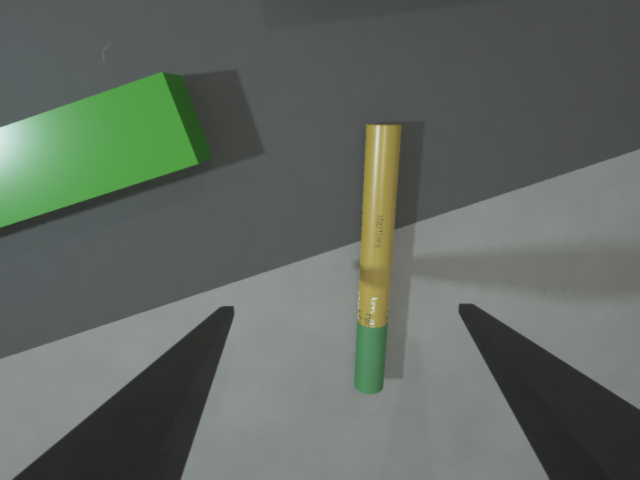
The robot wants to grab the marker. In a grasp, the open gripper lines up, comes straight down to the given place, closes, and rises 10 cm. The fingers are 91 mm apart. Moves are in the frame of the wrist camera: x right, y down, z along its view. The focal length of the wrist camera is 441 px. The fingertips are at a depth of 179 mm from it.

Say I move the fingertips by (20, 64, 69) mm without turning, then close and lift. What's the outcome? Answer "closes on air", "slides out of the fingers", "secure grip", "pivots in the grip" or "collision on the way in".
closes on air
